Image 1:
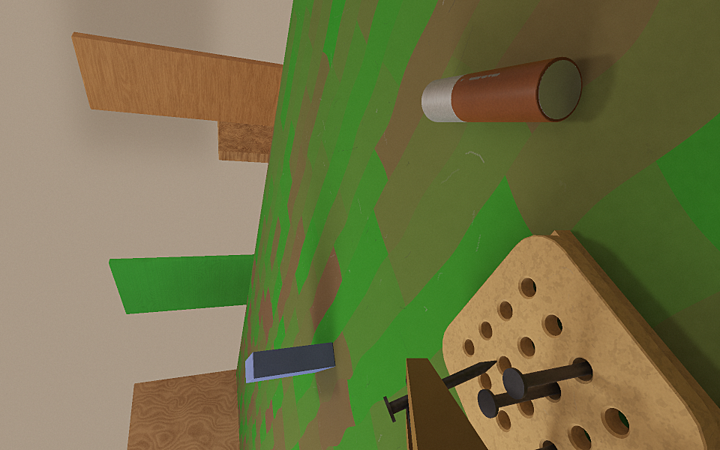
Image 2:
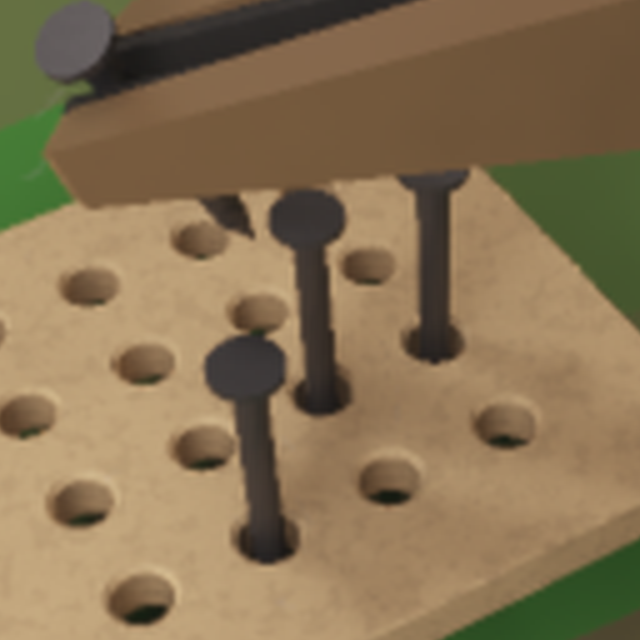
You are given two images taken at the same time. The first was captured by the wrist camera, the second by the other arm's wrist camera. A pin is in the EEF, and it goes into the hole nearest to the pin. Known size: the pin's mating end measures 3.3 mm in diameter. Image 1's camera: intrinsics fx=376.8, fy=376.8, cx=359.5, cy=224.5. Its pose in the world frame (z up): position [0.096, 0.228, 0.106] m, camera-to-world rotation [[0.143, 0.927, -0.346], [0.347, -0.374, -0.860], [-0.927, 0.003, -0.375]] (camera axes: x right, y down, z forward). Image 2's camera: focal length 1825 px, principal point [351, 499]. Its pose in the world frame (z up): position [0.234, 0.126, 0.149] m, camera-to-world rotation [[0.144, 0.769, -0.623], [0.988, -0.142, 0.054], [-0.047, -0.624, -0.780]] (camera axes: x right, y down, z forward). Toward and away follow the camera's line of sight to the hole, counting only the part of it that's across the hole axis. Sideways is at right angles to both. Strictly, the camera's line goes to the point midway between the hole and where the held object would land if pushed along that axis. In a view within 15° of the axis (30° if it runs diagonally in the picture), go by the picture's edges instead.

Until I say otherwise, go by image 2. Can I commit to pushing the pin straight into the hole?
Not yet. Swing the pin's rear end 21° to the right and 15° away from the viewer, pivoting on its tip. Move the pin 2.6 mm away from the viewer. Then slide it straight in.
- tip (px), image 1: [496, 361]
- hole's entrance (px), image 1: [525, 346]
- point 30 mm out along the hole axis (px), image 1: [446, 359]
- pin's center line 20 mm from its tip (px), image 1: [436, 387]
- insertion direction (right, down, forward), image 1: [0.93, 0.00, 0.37]
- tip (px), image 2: [253, 237]
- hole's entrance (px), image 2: [260, 309]
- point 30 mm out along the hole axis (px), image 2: [231, 80]
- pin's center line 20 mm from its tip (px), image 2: [160, 135]
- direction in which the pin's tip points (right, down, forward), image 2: [0.37, 0.33, 0.87]
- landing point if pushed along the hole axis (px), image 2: [264, 327]
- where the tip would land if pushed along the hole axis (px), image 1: [528, 355]
